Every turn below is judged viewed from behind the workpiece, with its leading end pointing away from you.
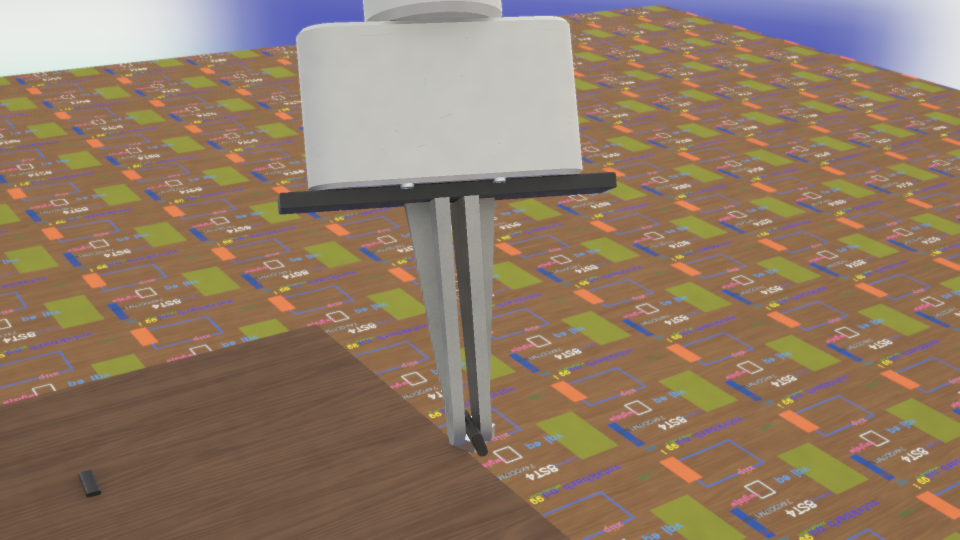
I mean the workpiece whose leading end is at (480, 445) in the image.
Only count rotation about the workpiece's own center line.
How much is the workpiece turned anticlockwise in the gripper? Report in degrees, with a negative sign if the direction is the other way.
-18
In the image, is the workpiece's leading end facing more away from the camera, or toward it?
Toward
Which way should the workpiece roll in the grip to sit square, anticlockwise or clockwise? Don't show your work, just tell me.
Anticlockwise
